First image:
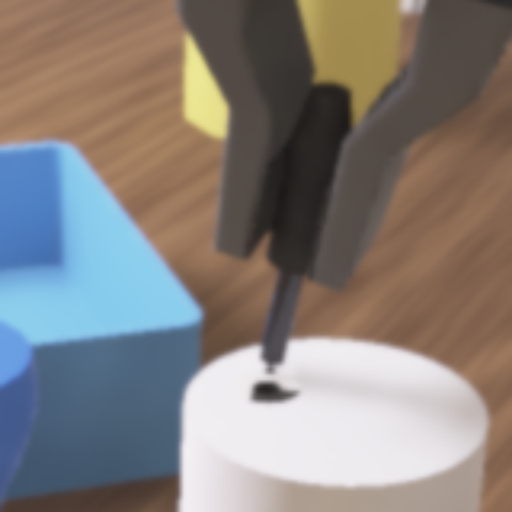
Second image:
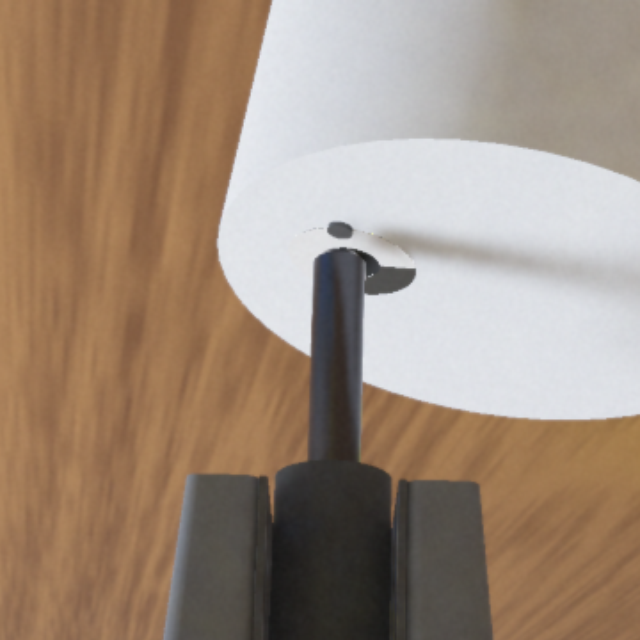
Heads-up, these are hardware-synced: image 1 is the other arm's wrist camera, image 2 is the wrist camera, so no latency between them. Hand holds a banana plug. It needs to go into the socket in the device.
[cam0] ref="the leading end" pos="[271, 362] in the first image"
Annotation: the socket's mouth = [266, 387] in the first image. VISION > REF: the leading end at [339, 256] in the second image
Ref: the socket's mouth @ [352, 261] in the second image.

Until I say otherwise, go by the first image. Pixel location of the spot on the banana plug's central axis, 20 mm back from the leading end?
[297, 248]
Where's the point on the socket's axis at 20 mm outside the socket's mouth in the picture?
[272, 266]
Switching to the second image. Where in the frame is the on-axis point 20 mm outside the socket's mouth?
[303, 493]
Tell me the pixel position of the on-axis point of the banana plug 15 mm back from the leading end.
[334, 441]
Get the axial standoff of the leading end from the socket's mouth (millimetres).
2.1 mm
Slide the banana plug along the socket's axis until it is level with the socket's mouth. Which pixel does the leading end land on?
[344, 232]
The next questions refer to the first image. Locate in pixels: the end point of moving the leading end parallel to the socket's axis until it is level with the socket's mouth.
[270, 374]
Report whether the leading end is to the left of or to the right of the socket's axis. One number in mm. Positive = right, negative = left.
+0.5
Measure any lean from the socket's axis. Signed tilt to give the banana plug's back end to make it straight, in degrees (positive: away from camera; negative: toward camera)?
+5°
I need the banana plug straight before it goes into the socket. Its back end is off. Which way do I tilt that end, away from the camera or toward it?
Away from the camera.
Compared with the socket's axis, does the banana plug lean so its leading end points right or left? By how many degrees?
left, 9°
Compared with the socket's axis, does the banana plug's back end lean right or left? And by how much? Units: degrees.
right, 9°
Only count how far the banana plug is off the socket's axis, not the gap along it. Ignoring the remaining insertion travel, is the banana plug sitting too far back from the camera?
Yes.
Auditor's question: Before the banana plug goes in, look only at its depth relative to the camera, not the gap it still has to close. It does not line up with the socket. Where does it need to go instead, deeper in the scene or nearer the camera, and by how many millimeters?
Nearer the camera, 4.4 mm
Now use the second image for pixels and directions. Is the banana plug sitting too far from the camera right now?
No
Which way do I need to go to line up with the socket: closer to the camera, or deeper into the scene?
Deeper into the scene.
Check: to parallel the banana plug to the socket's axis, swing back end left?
yes
